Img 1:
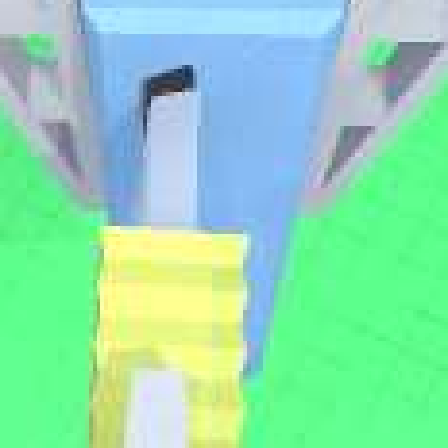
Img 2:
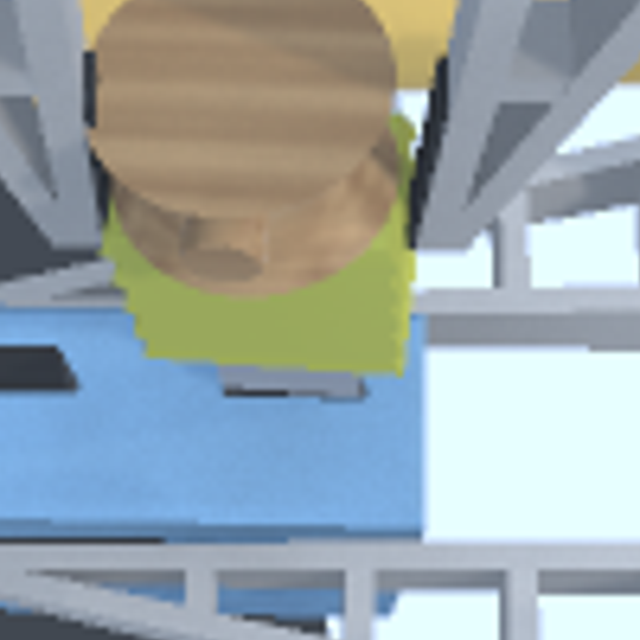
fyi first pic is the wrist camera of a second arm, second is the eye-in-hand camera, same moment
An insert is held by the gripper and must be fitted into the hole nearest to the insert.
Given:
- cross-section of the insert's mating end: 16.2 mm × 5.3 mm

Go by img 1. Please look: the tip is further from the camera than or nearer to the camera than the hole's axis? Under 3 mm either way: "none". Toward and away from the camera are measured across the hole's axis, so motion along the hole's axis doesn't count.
none

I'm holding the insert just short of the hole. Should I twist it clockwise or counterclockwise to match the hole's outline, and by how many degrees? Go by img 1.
Counterclockwise, 6.2 degrees.

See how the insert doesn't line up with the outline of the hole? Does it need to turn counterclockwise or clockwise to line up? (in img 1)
counterclockwise

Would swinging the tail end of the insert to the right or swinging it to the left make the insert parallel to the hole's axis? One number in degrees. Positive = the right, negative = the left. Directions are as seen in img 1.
0.3

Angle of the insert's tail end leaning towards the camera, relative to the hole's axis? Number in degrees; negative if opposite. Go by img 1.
-7.1
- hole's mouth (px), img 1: [167, 112]
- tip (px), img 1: [169, 121]
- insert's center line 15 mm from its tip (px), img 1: [164, 244]
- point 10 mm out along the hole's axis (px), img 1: [164, 188]
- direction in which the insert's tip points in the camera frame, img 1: [0.05, -0.98, 0.19]
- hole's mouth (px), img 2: [295, 373]
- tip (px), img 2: [294, 372]
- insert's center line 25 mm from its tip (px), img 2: [274, 274]
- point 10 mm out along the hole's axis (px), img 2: [299, 338]
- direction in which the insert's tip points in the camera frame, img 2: [0.15, 0.27, 0.95]
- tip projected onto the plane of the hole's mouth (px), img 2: [294, 375]
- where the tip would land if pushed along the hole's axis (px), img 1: [170, 113]
